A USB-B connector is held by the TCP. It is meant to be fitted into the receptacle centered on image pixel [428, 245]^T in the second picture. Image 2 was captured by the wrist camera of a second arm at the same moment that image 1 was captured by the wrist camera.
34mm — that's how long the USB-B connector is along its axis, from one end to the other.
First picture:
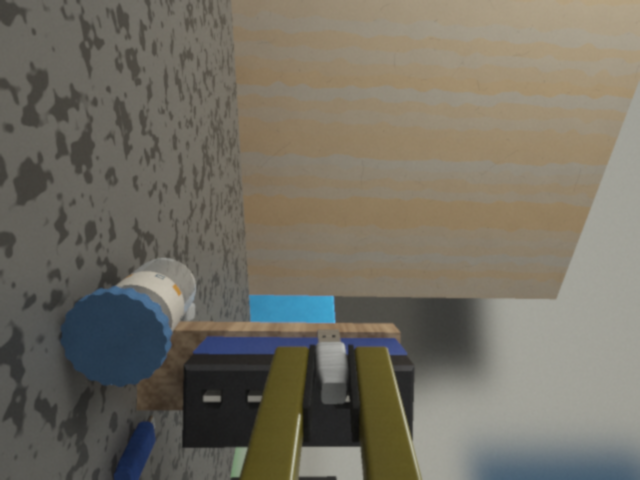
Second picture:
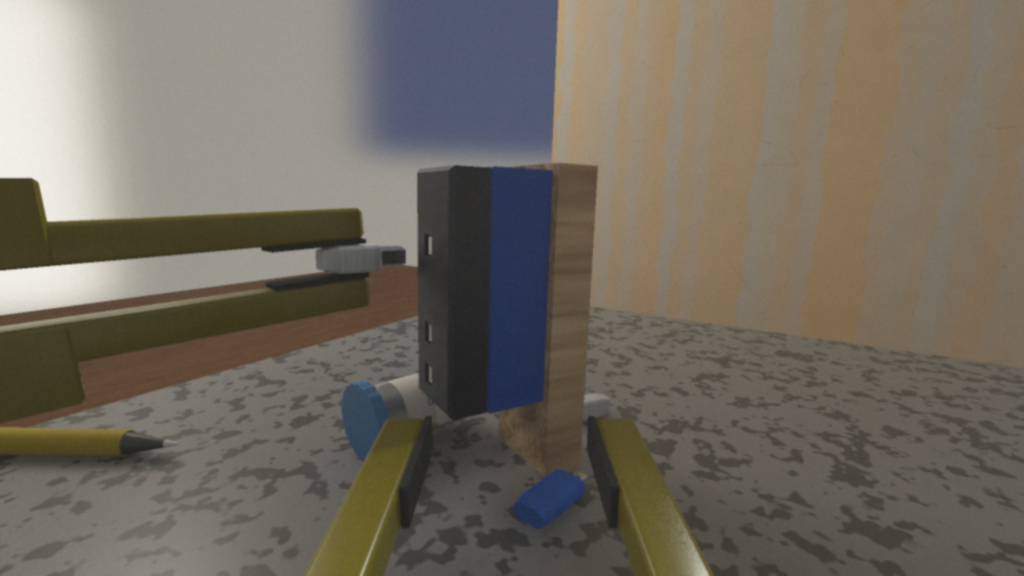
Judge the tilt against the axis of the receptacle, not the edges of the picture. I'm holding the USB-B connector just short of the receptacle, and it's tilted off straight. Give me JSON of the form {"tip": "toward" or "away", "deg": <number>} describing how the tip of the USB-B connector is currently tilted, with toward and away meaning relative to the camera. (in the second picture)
{"tip": "away", "deg": 13.6}
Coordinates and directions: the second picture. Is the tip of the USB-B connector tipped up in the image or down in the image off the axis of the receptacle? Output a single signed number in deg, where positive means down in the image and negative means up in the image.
-0.7
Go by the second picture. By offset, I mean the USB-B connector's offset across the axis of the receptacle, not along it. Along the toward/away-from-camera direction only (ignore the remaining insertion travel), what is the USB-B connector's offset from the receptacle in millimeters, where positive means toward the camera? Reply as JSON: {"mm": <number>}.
{"mm": -25}
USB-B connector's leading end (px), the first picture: (328, 337)
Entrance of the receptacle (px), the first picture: (343, 399)
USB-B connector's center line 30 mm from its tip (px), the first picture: (333, 384)
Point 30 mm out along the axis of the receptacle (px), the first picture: (350, 438)
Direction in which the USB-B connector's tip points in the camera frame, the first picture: [-0.06, -0.25, 0.97]
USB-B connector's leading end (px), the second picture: (401, 255)
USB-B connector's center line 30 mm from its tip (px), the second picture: (331, 259)
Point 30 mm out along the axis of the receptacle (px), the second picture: (344, 247)
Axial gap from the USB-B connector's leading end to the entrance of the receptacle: 0.2 cm
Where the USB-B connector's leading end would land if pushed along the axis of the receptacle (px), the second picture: (406, 255)
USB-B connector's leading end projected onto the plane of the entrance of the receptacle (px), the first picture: (327, 336)
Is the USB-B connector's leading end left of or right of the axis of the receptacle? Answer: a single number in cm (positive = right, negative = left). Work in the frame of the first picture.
-0.1
